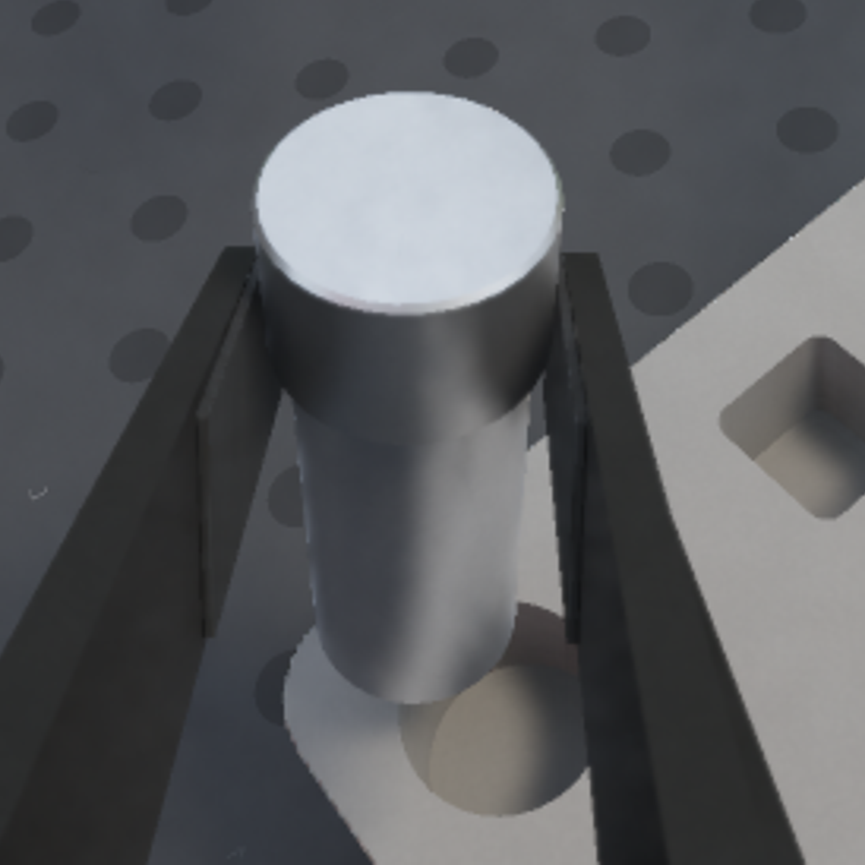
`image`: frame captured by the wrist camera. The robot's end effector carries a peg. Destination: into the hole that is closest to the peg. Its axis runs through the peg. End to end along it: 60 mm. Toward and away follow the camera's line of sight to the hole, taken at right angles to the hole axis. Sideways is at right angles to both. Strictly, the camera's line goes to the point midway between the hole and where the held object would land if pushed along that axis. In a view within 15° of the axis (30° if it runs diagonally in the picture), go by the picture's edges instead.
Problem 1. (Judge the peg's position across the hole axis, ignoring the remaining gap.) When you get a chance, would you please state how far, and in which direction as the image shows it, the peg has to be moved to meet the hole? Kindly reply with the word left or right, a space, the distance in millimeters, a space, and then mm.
right 4.1 mm
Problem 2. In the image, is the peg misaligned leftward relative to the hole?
Yes
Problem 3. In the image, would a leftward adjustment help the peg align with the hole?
No
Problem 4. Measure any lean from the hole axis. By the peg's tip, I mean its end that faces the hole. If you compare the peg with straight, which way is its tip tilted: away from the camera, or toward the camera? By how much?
Toward the camera, 2 degrees
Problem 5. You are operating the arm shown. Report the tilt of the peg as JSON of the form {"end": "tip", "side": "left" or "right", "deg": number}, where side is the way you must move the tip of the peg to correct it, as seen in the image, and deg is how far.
{"end": "tip", "side": "right", "deg": 12}
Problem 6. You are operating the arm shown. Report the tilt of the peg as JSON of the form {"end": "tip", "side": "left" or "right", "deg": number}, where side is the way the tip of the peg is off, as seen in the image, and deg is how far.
{"end": "tip", "side": "left", "deg": 12}
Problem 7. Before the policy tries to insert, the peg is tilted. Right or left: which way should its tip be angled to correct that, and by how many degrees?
Right, 12 degrees
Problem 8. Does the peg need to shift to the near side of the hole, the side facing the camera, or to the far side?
near
